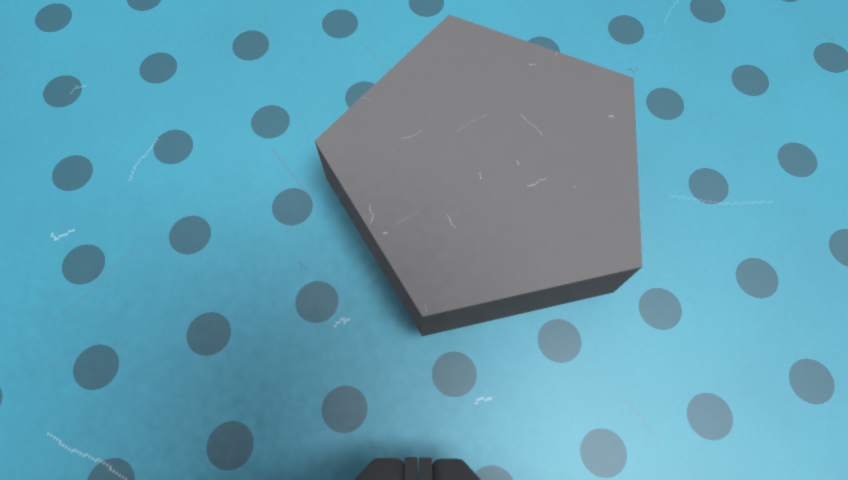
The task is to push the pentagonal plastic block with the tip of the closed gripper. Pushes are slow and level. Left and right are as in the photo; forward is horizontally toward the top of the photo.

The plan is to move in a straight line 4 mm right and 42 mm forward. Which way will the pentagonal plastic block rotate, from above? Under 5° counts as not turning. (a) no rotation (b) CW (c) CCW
b
